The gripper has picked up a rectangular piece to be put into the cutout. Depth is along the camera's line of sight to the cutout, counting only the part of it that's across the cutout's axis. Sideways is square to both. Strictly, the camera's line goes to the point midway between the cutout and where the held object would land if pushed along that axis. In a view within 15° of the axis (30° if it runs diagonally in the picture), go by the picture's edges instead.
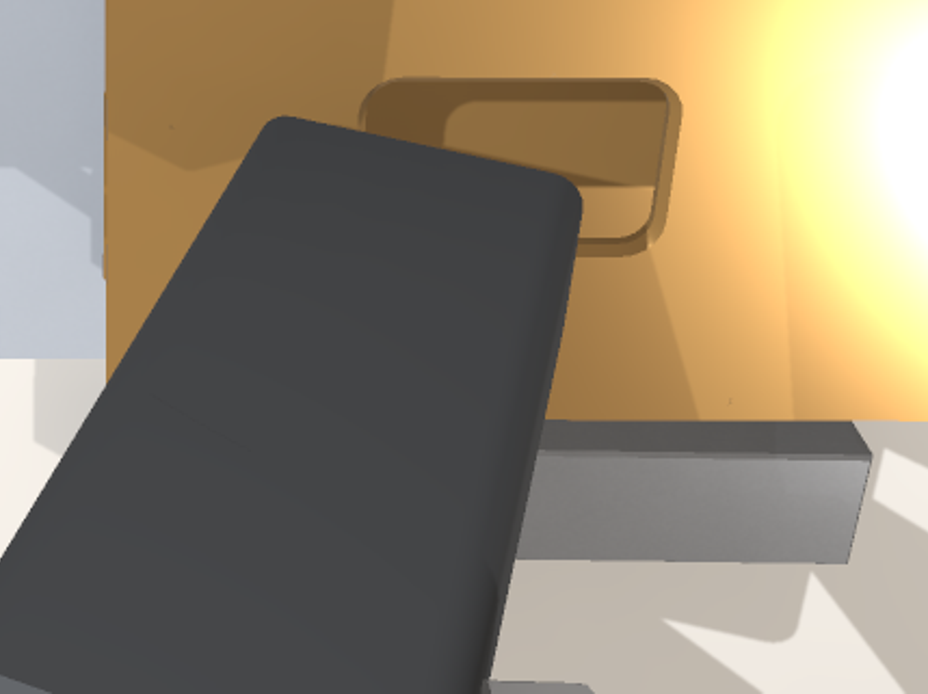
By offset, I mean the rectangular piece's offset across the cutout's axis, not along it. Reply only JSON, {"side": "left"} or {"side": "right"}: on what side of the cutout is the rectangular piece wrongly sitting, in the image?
{"side": "left"}
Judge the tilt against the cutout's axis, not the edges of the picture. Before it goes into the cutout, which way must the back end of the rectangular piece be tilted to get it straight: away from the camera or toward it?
The back end must be tilted 10.2° away from the camera.
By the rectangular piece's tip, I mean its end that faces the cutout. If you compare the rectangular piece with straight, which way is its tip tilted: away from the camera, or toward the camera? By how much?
Away from the camera, 10.2 degrees
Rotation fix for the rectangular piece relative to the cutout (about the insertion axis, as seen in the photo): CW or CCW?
CCW
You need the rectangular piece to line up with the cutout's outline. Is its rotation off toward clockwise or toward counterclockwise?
It's off toward clockwise.
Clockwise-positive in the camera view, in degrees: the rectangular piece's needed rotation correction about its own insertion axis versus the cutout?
-1.9°
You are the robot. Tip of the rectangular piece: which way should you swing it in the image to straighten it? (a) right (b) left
b
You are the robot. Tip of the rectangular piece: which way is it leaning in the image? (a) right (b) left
a
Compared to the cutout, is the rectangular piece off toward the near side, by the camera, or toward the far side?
Toward the near side, 7 mm.
